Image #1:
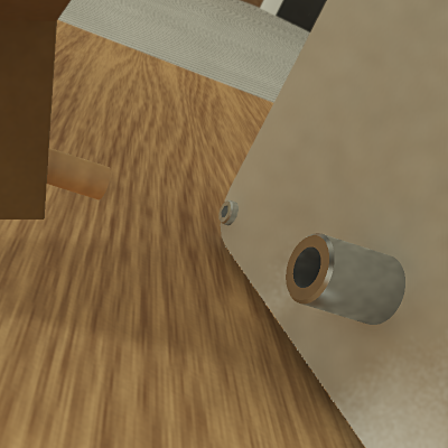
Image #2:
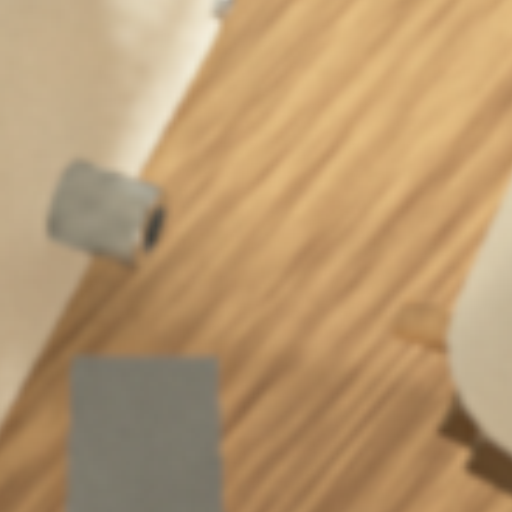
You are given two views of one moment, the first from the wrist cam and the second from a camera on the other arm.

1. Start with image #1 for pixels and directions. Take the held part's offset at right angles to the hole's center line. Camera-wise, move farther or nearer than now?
Nearer
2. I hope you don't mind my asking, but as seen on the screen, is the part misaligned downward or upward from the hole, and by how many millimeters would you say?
Upward, 2.4 mm
